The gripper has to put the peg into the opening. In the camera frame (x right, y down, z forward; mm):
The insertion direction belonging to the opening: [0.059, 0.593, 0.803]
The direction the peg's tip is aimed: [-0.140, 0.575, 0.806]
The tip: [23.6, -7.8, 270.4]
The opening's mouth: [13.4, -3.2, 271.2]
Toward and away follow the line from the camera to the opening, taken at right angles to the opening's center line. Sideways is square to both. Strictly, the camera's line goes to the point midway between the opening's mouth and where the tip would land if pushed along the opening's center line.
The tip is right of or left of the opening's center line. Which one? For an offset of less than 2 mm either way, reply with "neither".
Right
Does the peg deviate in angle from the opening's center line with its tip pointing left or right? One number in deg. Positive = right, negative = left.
-11
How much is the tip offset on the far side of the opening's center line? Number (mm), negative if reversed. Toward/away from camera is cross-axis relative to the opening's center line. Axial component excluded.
+3.6
